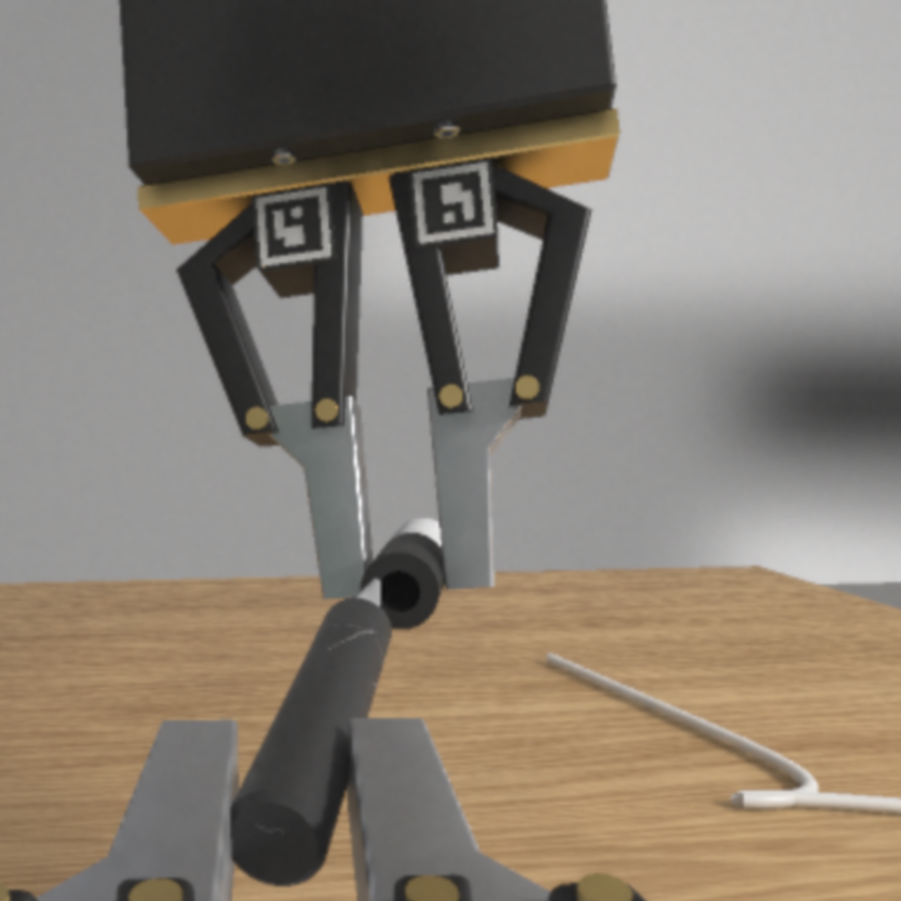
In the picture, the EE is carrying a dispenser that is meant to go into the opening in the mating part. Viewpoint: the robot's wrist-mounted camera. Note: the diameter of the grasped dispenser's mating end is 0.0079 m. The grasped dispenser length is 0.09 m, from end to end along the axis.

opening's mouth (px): x=399, y=591
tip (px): x=375, y=582
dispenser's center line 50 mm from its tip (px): x=333, y=690
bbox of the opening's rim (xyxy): [378, 570, 420, 612]
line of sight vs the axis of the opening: 14°
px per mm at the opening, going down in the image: 5.1
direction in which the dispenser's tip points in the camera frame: [0.19, -0.23, 0.95]
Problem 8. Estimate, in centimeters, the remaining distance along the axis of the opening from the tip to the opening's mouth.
Unclear from nearly end-on: about 0 to 1 cm. A side view would help.
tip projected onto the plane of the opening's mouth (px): x=375, y=582
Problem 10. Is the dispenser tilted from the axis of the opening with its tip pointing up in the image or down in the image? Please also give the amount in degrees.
up, 7°
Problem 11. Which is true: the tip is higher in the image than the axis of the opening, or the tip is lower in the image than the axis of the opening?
higher
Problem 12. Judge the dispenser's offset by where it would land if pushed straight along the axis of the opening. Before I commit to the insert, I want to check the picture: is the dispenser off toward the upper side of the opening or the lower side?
It's off toward the upper side in the picture.
